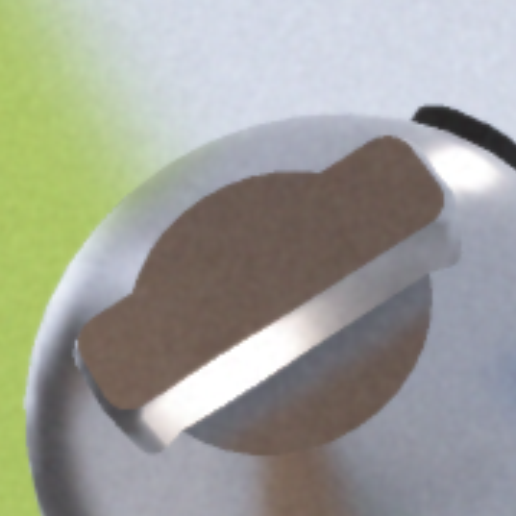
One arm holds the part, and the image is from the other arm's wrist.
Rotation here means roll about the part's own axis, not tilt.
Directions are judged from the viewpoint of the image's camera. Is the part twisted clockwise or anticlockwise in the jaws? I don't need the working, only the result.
clockwise

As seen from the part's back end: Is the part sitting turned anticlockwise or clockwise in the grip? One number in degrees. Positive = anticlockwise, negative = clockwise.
26.5

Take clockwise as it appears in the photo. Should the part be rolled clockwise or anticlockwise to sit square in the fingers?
anticlockwise
